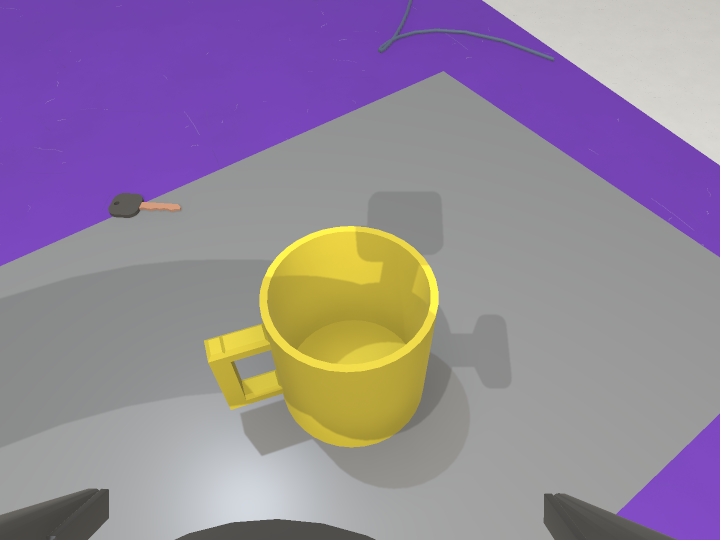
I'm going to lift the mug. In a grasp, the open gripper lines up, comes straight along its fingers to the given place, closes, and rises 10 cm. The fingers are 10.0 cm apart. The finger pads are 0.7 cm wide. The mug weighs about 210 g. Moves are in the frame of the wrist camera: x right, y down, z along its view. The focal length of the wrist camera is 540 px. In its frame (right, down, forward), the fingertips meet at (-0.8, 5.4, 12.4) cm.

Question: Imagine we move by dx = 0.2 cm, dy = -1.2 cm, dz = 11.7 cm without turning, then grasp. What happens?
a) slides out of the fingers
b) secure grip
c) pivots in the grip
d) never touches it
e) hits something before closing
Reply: e

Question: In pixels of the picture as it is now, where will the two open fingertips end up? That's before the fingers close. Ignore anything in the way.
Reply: (234, 364) and (458, 366)

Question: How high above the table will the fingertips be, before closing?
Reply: 6.6 cm

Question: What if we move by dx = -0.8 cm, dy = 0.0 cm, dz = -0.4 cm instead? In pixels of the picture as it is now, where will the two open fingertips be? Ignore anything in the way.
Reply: (62, 511) and (511, 516)
